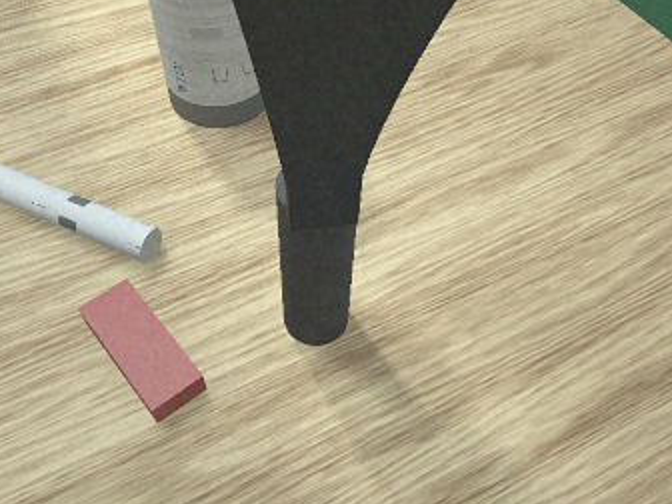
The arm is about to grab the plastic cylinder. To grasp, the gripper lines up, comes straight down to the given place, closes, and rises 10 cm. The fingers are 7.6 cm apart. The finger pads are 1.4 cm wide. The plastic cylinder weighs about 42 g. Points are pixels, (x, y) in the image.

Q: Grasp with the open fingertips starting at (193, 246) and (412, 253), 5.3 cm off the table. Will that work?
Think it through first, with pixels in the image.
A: Way in: clear.
The fingers overlap it by 3.0 cm from their tips.
Width at the pads: 2.7 cm
Once gripped, the pads press on it head-on.
Weight: about 42 g
Center of mass: (316, 259), 0.5 cm horizontally from the middle of where it's gripped
The pads can hold that.
Answer: Yes.
